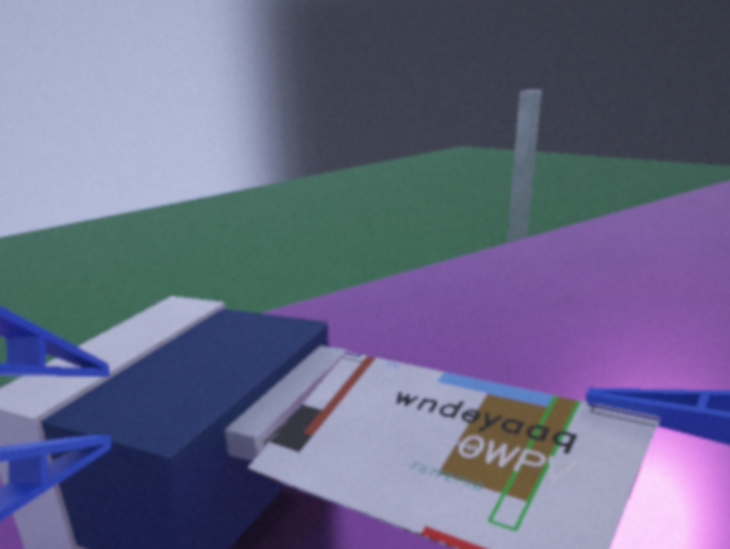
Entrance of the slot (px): (307, 400)
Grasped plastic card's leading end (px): (301, 406)
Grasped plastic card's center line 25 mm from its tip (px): (376, 427)
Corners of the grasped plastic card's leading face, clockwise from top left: (344, 354), (345, 356), (251, 466), (250, 464)
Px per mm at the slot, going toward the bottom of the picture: 3.2
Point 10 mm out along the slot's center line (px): (336, 406)
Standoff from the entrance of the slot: 3.6 mm
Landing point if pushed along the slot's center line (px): (290, 404)

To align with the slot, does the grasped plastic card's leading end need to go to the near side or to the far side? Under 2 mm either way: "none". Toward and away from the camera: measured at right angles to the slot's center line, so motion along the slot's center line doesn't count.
Far side

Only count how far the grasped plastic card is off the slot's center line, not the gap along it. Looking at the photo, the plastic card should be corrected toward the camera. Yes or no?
No

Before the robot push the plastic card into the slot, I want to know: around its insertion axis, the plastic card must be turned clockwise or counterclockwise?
Clockwise

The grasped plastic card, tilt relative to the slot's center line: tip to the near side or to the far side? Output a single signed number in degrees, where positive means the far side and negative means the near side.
+7

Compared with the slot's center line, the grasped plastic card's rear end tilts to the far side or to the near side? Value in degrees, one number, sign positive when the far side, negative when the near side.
-7

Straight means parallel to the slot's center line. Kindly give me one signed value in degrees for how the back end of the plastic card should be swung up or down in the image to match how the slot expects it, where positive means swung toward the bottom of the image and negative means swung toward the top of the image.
-4°

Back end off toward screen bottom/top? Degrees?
Toward screen bottom, 4°
